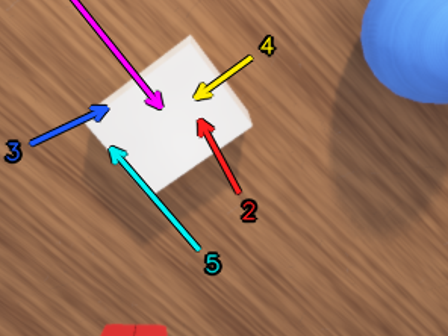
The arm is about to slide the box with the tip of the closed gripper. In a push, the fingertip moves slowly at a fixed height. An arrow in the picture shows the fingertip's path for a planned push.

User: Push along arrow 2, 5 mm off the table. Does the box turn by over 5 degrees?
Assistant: Yes.
